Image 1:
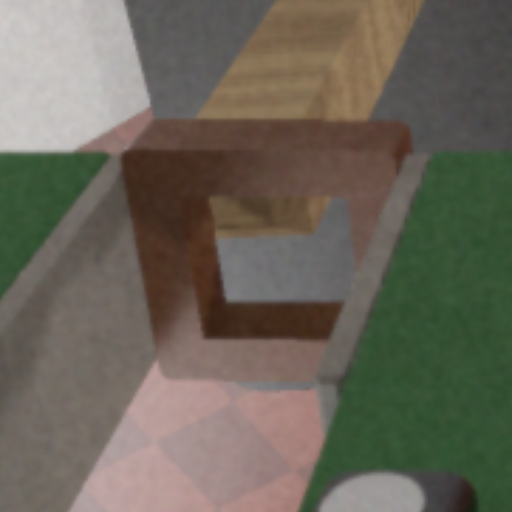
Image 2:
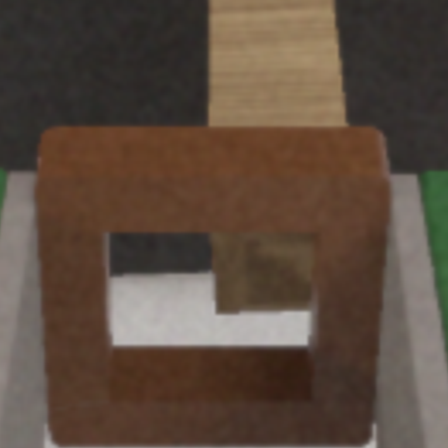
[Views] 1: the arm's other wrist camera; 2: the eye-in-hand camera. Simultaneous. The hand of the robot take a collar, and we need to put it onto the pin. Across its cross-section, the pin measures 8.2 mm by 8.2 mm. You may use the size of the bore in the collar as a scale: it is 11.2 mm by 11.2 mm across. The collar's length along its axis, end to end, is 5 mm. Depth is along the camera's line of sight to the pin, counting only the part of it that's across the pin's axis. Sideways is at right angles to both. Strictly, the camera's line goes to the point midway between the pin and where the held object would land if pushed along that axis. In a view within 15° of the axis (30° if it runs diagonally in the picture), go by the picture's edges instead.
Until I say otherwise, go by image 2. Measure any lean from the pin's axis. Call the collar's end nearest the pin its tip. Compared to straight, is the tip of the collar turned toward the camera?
Yes
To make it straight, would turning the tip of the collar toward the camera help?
No
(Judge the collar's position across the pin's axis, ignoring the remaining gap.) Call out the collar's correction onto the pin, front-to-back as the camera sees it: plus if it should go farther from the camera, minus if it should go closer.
+1.6 mm
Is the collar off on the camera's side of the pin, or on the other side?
the camera's side
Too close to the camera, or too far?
Too close.
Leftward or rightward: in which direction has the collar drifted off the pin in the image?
Leftward
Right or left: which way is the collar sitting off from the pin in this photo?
left
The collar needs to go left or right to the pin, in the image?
Right
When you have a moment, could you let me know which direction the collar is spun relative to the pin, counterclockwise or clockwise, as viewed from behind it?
Clockwise
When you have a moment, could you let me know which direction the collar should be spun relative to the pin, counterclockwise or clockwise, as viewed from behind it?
Counterclockwise
